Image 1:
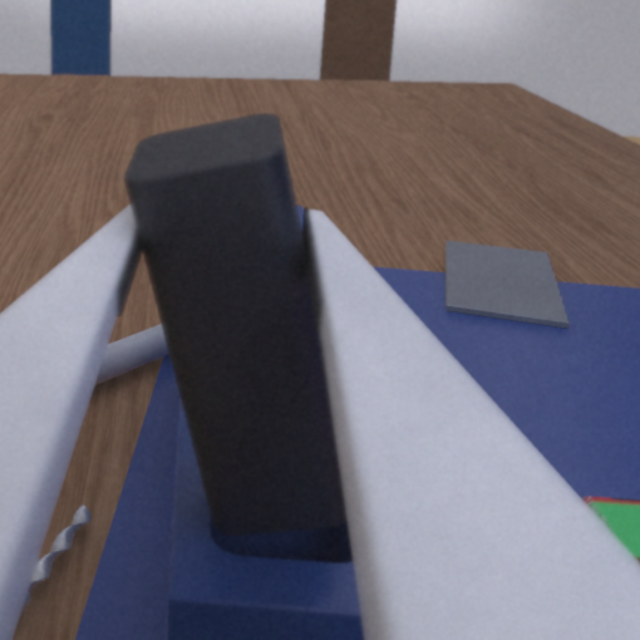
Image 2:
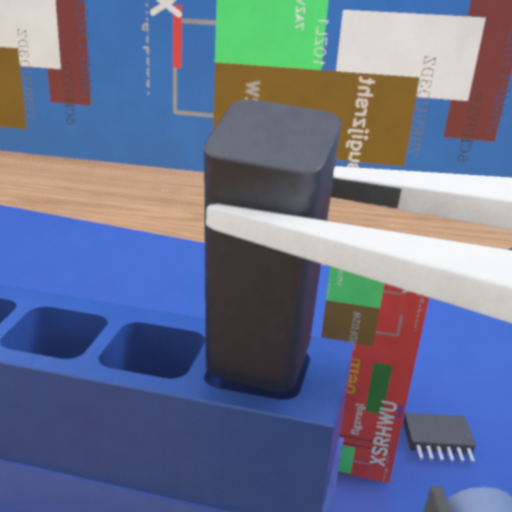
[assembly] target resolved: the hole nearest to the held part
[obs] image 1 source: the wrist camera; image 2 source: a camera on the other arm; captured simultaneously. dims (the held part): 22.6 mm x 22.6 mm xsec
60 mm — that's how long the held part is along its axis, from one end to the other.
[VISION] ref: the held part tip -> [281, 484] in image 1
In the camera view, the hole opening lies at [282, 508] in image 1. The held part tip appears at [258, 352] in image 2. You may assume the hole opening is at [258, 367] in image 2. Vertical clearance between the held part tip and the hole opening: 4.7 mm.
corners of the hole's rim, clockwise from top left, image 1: [210, 460], [345, 469], [369, 566], [210, 553]
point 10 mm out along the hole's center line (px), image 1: [286, 456]
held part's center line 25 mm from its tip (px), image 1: [251, 353]
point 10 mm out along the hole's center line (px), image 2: [260, 333]
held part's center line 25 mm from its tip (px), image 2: [264, 276]
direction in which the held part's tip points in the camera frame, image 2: [0.02, 0.67, 0.74]
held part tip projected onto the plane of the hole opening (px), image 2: [257, 368]
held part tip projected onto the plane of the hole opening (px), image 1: [279, 508]
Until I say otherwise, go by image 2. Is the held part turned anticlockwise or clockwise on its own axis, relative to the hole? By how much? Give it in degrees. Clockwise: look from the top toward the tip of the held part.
3.0° clockwise
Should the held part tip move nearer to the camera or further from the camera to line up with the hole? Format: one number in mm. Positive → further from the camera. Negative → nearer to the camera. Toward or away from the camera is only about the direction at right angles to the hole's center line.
0.5
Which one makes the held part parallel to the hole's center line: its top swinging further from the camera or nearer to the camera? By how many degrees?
14.3° further
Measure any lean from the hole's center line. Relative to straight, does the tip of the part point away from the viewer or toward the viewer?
away
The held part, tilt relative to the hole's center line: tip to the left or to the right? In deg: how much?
0.2° right
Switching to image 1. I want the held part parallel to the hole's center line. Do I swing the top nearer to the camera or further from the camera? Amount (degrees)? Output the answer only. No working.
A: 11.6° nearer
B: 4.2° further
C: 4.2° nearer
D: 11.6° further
B
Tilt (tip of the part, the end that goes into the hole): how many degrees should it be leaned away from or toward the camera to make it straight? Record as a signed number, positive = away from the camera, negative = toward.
-4.2°
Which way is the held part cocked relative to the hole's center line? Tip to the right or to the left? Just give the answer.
right
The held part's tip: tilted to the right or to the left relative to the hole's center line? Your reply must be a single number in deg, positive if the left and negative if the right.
-13.7
